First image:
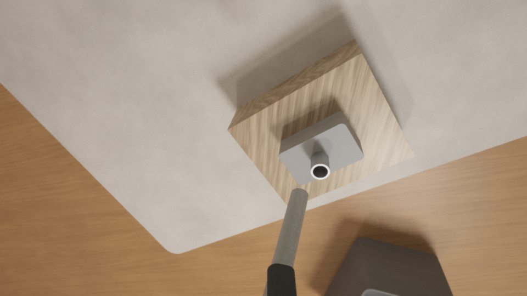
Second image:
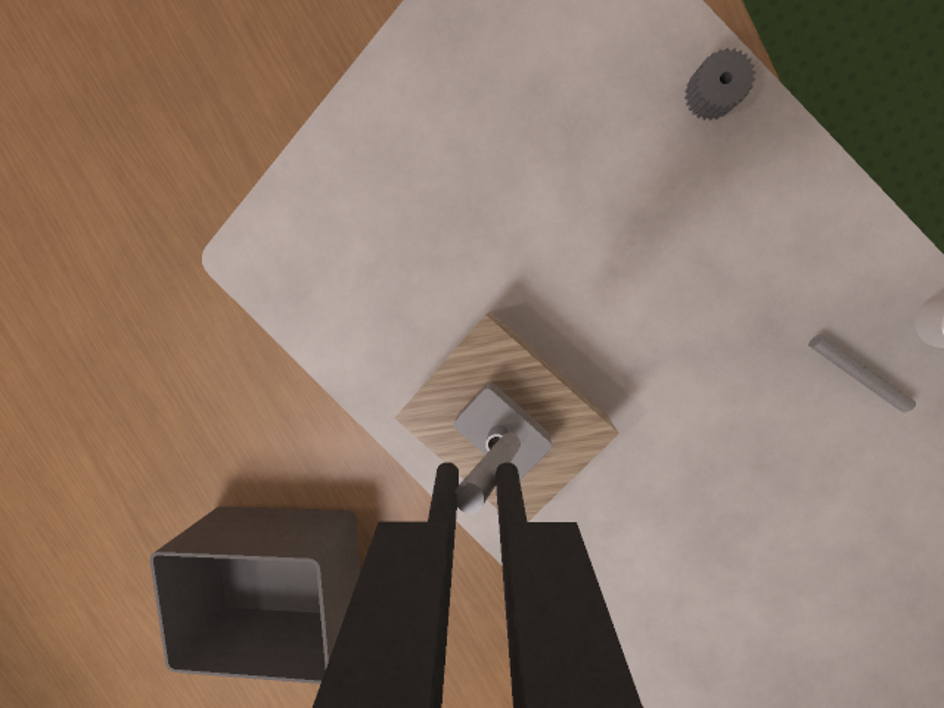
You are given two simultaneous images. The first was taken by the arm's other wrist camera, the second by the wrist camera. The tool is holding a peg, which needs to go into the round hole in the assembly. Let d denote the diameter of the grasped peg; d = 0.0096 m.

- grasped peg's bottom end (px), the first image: (299, 194)
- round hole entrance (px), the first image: (320, 171)
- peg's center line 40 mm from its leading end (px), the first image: (284, 258)
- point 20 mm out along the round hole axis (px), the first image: (321, 191)
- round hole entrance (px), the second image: (497, 445)
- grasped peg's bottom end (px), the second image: (510, 443)
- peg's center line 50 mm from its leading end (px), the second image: (484, 476)
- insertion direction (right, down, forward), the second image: [0.12, -0.15, 0.98]
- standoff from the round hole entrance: 0.0392 m
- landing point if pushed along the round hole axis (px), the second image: (512, 418)
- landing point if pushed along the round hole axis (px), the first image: (301, 155)

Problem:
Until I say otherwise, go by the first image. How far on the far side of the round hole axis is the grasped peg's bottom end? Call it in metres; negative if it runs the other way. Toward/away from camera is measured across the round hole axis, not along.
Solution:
-0.0129

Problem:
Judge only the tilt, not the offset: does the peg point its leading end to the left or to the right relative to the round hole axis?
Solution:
right

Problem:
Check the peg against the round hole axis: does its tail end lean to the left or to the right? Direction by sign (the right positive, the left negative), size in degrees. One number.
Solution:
-8

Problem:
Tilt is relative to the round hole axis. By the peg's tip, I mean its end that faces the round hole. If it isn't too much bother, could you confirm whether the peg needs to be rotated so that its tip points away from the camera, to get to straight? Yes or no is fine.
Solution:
Yes

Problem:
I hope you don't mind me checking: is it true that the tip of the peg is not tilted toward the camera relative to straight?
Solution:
No

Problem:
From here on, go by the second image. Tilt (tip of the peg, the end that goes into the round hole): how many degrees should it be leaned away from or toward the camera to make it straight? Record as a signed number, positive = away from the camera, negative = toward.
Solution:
-5°

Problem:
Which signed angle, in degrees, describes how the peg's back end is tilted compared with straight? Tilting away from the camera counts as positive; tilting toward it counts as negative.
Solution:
-5°
